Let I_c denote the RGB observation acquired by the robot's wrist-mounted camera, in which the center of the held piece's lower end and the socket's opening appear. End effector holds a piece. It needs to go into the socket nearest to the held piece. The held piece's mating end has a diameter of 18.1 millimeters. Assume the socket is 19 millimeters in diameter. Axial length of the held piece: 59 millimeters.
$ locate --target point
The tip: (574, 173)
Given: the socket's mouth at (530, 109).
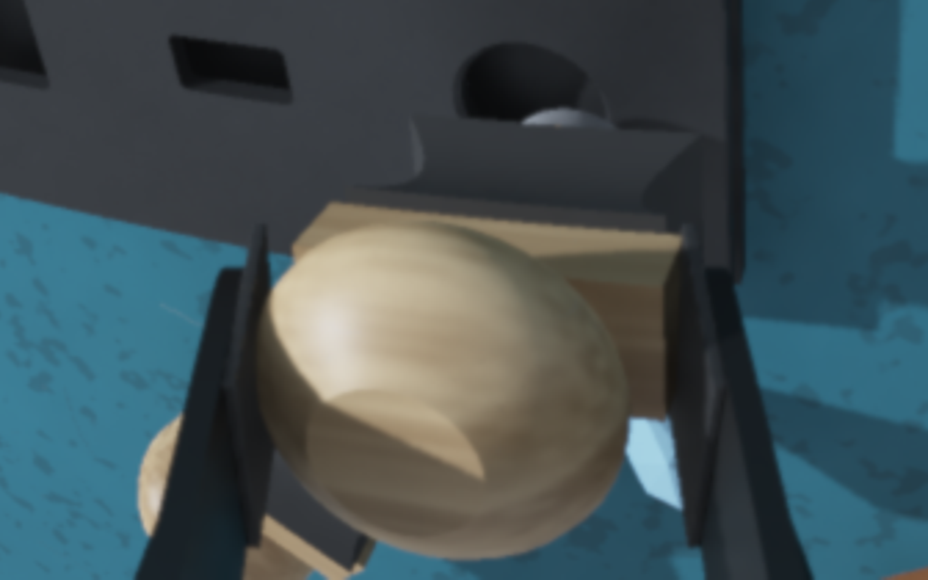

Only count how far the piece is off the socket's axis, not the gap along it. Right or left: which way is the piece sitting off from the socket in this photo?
right

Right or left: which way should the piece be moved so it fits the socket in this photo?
left

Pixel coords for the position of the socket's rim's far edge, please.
(509, 158)

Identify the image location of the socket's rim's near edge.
(552, 56)

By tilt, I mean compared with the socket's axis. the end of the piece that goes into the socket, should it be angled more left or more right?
left

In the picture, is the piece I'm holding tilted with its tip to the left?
No

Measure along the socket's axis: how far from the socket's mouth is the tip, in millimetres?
6.3 mm

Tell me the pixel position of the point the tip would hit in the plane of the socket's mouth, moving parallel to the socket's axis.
(588, 140)

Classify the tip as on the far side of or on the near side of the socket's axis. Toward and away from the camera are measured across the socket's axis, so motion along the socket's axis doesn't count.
far side

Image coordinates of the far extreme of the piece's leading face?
(548, 225)

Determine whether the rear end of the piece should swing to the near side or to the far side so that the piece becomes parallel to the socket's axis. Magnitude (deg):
13 degrees to the far side

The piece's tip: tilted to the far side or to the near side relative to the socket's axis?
far side
